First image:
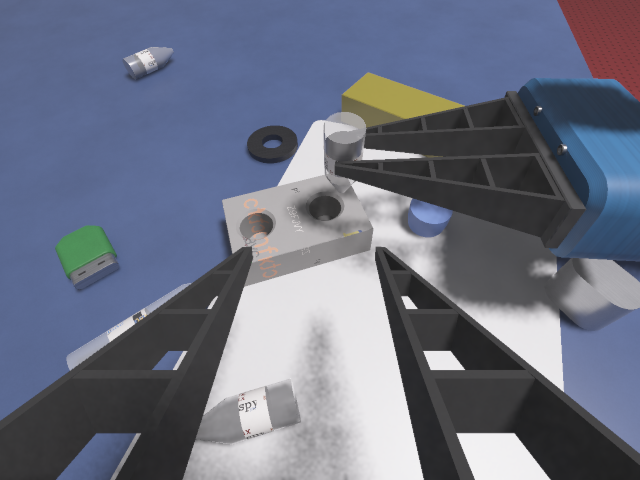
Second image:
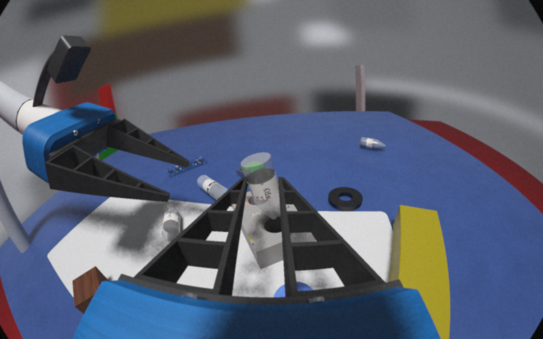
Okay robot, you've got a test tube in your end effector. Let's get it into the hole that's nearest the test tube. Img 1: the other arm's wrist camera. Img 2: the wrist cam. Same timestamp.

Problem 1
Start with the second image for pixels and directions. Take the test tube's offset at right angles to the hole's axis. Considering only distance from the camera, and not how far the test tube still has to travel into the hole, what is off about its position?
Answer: It is too close to the camera

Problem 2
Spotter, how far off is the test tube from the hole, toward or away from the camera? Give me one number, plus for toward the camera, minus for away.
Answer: +10.6 mm

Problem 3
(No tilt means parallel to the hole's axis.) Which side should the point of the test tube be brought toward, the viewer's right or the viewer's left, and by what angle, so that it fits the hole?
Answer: The viewer's left, 8°
